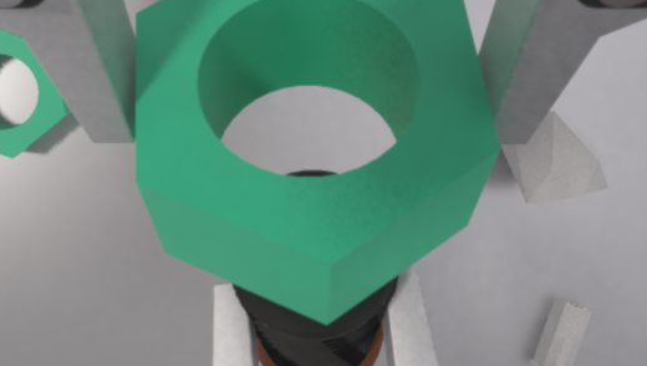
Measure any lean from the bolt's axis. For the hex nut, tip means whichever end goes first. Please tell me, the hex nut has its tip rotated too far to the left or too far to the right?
Too far to the left.
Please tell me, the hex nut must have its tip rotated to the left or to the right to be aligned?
To the right.
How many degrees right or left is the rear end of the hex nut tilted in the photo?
2° right.
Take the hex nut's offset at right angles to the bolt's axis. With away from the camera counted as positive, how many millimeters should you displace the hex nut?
-11.0 mm
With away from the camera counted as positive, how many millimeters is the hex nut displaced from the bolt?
11.0 mm
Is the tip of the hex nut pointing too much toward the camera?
Yes
